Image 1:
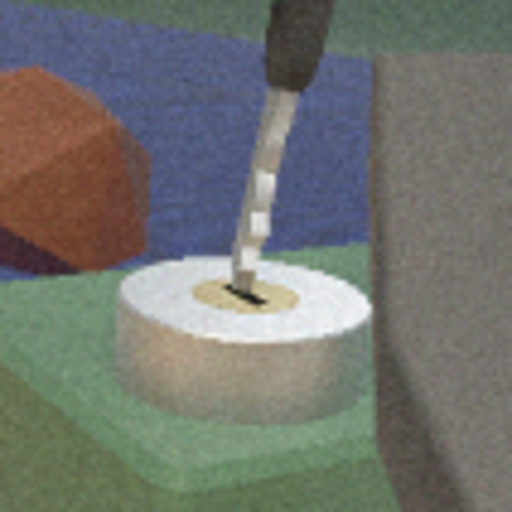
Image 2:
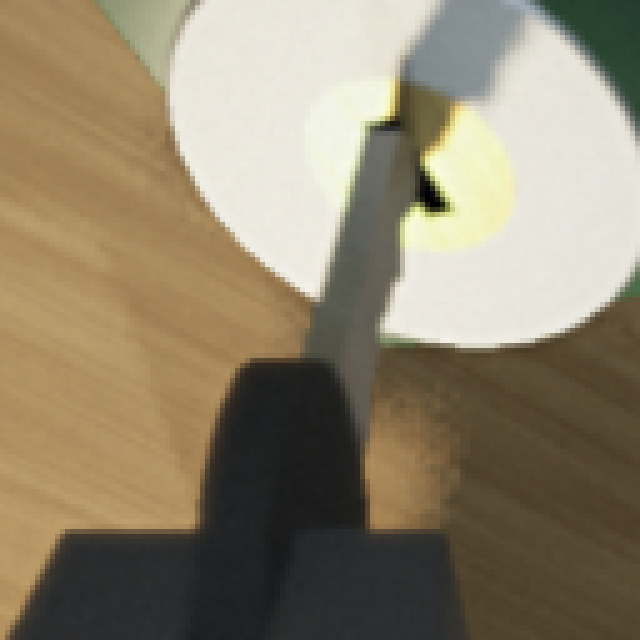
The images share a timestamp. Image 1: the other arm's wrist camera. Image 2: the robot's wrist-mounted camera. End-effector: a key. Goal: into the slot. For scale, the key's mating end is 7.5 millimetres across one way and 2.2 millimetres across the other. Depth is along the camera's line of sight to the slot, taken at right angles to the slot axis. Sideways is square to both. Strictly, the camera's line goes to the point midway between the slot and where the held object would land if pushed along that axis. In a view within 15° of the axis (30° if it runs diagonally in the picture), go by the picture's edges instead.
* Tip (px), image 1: (240, 289)
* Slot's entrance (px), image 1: (245, 295)
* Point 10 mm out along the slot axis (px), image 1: (252, 217)
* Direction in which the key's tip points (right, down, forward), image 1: [-0.21, 0.97, 0.14]
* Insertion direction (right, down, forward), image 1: [-0.09, 0.97, 0.24]
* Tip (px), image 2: (398, 154)
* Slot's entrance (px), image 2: (410, 167)
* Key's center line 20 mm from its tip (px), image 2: (344, 368)
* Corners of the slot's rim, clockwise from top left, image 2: (359, 122), (394, 112), (460, 211), (426, 219)
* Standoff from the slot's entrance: 0.4 mm
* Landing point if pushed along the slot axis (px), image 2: (399, 149)
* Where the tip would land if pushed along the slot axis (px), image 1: (240, 292)
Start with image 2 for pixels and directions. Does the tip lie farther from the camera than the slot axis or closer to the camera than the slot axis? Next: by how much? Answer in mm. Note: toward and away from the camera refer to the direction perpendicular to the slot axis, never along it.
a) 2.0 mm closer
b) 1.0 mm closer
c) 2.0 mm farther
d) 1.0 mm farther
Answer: b
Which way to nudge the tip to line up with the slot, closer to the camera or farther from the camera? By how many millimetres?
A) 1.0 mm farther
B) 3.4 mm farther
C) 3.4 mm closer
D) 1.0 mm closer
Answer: A
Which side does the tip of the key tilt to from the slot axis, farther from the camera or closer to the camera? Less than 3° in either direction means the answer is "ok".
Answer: Farther
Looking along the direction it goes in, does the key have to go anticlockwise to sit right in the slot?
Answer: Yes
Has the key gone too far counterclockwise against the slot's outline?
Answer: No
